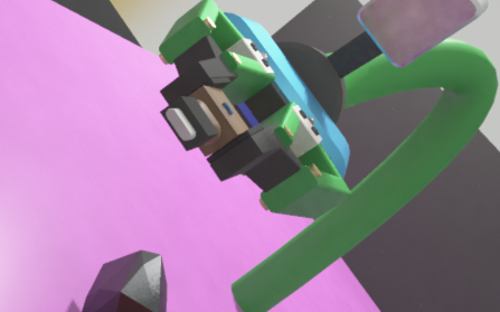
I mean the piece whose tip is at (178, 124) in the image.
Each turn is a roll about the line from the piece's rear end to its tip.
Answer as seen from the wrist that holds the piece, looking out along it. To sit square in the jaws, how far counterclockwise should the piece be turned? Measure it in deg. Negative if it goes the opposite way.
0

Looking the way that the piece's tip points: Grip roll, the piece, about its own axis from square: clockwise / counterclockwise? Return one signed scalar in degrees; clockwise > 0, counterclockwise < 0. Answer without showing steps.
0
